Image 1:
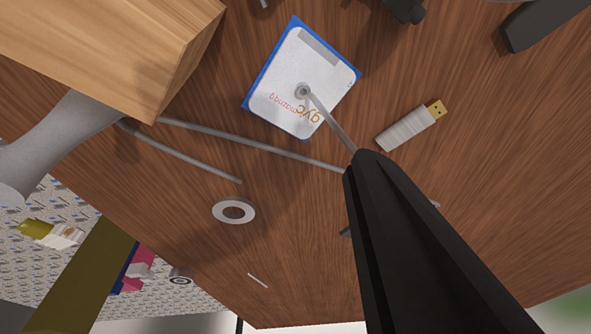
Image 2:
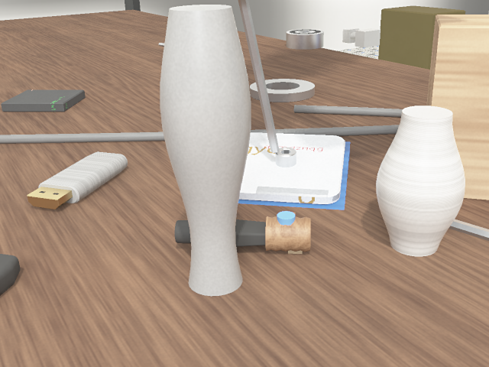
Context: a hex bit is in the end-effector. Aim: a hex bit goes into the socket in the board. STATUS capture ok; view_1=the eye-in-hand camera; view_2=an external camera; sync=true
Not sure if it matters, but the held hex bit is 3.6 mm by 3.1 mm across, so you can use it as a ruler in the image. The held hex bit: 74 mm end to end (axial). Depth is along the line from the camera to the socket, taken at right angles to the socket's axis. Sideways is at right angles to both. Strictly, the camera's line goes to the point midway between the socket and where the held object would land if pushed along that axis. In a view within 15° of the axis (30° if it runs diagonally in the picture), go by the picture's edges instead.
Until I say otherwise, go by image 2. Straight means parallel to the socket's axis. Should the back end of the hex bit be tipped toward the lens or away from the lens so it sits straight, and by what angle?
Away from the lens, 2°
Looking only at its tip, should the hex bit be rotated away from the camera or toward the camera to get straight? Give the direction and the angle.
Toward the camera, 2°
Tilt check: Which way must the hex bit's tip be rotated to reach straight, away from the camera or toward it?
The tip must be rotated 2° toward the camera.
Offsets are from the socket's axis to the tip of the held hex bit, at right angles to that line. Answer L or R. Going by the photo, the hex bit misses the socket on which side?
L
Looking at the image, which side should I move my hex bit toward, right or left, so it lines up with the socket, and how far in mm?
Right, 4 mm
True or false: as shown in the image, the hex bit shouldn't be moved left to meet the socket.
True
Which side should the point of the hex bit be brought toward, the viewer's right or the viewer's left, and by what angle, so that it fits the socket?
The viewer's left, 9°
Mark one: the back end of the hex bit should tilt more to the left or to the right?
right
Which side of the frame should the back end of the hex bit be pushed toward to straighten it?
Right
